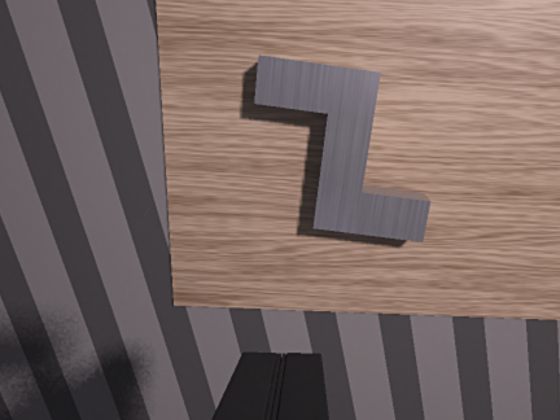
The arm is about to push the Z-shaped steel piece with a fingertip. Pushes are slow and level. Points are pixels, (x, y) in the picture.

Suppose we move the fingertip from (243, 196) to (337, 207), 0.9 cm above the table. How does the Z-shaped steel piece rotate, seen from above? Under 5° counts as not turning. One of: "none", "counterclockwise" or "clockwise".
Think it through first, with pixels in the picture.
In the picture, it goes mostly right.
The center of mass is at (344, 151).
The push's line passes below the center of mass.
Pushing right, below the center of mass, turns it counterclockwise.
Answer: counterclockwise
